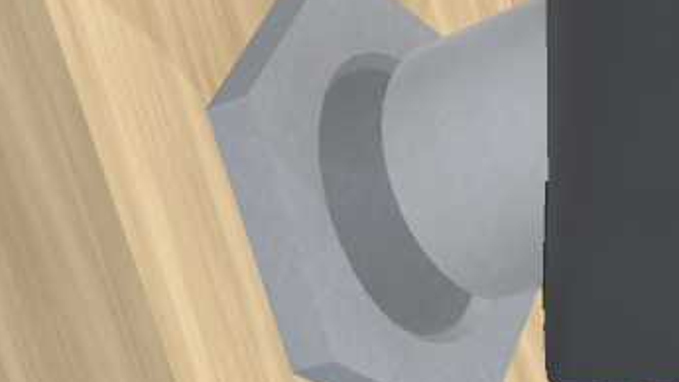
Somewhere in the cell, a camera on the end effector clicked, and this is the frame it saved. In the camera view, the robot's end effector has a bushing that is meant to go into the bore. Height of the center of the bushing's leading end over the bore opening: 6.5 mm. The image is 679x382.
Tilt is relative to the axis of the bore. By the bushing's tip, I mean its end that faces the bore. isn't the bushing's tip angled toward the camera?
no

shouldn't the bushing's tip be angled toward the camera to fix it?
yes

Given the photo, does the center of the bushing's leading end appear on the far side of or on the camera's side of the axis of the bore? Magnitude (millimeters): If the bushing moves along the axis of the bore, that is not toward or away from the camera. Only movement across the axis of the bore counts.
0 mm

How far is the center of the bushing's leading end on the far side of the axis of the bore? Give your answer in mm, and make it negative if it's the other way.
0

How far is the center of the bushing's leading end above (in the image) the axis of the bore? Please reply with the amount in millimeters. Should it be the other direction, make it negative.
+1

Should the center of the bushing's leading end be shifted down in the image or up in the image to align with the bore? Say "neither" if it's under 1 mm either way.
neither

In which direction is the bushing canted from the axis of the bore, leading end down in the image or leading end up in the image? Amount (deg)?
2.8 deg down

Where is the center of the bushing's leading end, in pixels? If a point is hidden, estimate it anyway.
(472, 173)

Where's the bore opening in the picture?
(412, 199)

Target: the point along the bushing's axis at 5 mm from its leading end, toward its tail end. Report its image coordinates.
(518, 155)

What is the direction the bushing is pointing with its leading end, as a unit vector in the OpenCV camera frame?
[-0.80, 0.17, 0.58]

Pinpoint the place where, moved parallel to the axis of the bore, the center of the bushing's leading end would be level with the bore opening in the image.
(408, 193)

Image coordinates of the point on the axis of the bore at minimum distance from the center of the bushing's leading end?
(475, 179)

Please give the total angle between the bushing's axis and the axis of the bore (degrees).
7.0

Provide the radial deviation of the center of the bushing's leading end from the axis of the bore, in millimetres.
1
